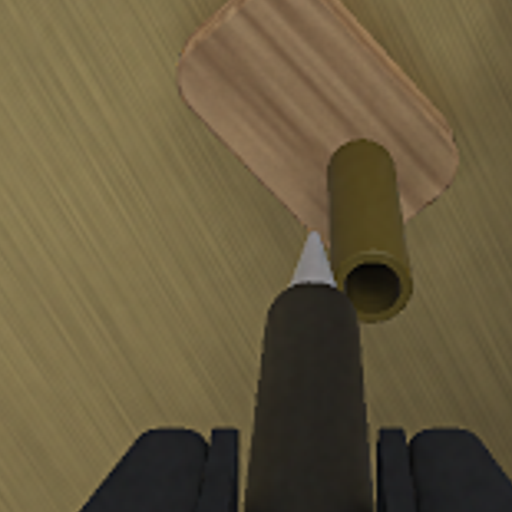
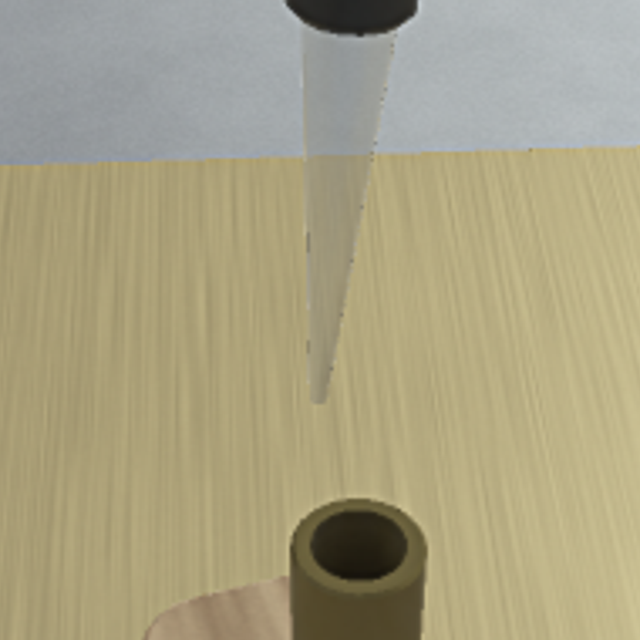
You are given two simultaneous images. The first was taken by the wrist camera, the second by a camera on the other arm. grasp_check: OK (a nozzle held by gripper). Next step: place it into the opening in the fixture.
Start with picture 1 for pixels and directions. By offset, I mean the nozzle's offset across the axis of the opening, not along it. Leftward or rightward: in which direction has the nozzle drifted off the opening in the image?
Leftward
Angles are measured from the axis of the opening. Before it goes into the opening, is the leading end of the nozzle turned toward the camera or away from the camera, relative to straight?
away
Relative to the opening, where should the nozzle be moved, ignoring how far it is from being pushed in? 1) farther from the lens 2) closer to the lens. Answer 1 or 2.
1
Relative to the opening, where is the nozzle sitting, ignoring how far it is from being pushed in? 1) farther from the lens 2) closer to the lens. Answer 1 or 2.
2
